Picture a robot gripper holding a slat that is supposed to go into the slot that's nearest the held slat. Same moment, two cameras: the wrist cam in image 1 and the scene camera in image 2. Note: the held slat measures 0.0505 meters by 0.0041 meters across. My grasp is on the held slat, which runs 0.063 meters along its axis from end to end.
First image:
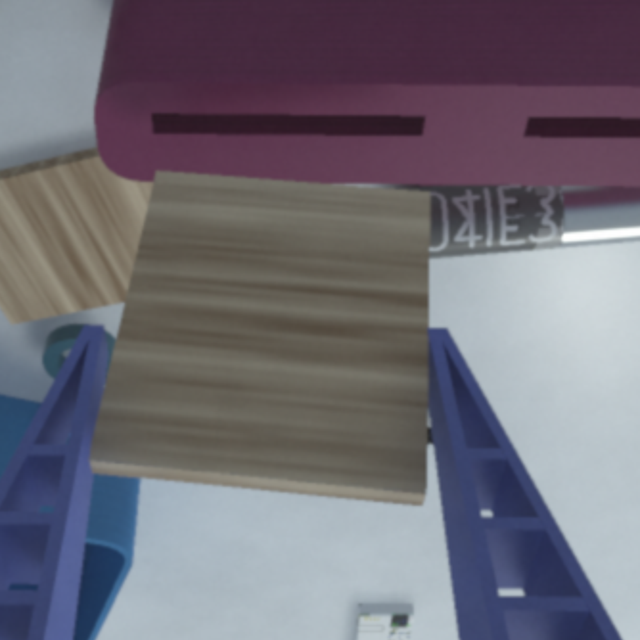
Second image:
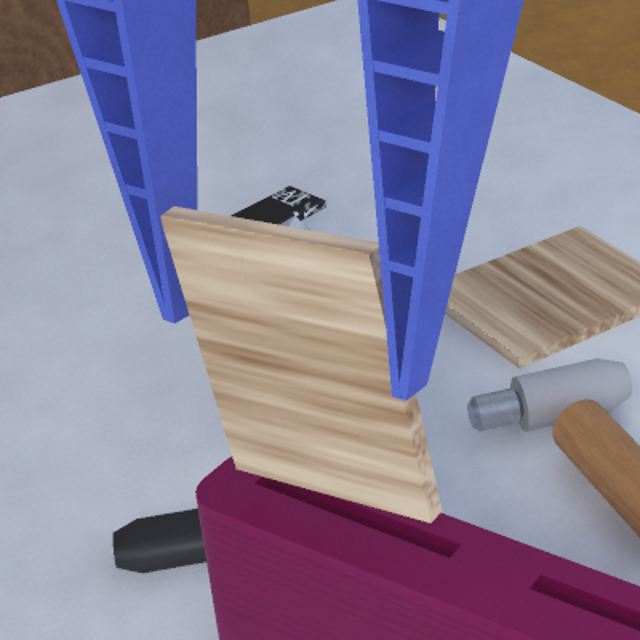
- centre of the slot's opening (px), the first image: (287, 124)
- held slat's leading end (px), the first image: (291, 188)
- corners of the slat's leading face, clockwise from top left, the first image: (156, 170), (430, 191), (427, 207), (158, 186)
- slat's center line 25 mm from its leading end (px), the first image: (278, 291)
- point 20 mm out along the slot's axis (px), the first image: (289, 195)
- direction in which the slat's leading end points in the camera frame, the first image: [0.12, -0.81, 0.57]
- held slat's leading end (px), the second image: (336, 489)
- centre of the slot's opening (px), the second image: (355, 513)
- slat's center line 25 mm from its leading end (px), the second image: (310, 391)
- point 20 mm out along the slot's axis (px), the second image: (347, 437)
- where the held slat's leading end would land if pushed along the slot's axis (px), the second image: (340, 530)
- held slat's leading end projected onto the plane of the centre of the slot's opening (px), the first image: (290, 151)
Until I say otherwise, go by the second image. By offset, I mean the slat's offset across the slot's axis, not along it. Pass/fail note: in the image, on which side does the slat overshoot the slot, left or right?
Left
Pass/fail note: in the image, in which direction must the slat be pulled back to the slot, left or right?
Right
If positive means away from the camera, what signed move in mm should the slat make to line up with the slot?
+5.2 mm
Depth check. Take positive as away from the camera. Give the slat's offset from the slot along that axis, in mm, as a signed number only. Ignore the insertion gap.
-5.2
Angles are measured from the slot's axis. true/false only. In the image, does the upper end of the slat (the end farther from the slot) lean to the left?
true
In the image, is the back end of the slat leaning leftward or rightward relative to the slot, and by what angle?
Leftward, 7°
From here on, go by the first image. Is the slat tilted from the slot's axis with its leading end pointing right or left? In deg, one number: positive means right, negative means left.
6
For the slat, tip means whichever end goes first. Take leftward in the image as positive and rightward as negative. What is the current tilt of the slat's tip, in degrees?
-6°
